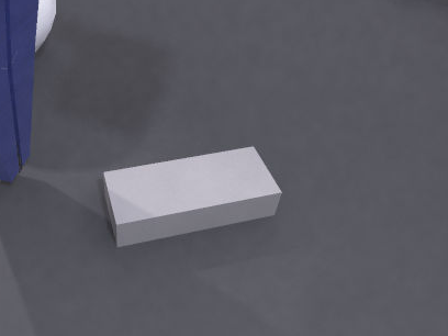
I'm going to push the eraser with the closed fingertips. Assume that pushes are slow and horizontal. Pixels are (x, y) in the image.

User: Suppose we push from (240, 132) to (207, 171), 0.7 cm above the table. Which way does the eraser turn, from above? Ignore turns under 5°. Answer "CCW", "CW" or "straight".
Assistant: CW
